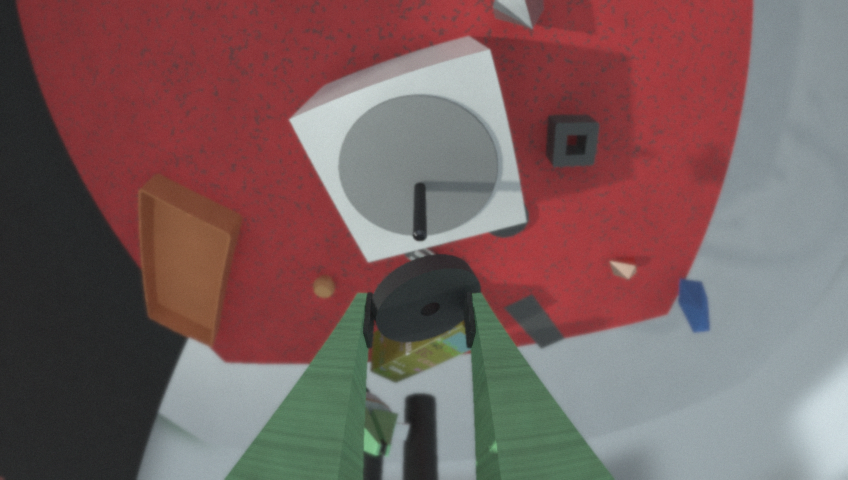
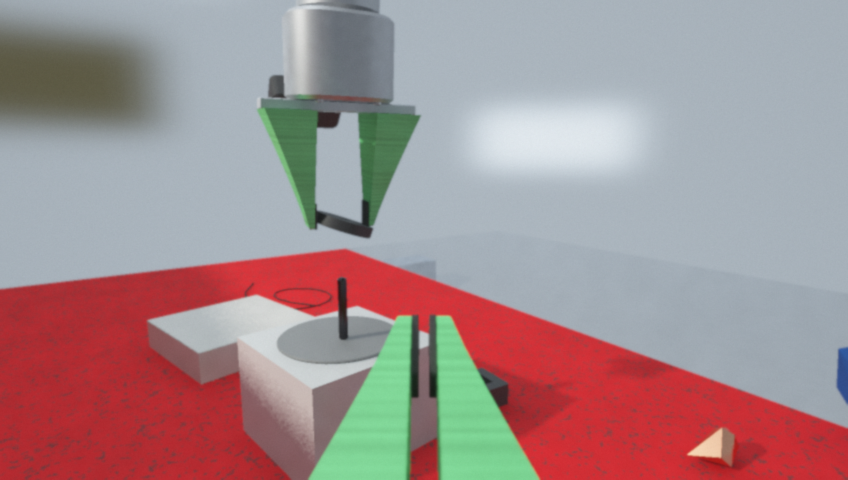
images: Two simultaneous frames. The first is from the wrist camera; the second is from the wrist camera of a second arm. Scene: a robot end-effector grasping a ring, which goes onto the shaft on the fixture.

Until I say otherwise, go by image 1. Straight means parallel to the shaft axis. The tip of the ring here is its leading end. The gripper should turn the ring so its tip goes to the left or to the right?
So the tip goes to the right.
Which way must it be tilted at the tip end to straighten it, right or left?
right
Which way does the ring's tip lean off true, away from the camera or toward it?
Toward
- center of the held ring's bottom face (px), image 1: [423, 294]
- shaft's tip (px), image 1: [419, 237]
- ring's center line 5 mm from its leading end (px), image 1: [428, 304]
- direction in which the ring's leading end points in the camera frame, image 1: [-0.33, -0.62, 0.71]
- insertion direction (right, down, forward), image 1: [0.00, -0.63, 0.77]
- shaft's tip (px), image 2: [341, 277]
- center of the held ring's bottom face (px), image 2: [342, 229]
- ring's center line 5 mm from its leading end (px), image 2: [344, 222]
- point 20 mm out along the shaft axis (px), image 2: [341, 248]
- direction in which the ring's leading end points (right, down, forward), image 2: [-0.31, 0.95, 0.05]
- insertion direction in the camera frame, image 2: [0.00, 0.99, 0.17]
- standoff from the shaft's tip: 32.2 mm
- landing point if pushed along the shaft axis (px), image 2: [343, 277]
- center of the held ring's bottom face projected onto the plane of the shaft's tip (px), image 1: [422, 237]
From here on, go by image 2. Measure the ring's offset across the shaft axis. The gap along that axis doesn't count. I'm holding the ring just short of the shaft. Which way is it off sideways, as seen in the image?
Right.
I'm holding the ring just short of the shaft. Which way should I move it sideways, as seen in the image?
Left.
